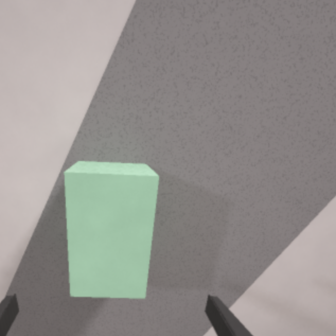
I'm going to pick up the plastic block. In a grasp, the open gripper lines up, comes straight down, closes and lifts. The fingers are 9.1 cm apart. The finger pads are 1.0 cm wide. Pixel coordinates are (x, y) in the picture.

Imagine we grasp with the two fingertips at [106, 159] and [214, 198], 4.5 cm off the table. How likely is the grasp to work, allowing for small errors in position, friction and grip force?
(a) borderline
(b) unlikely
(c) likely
b
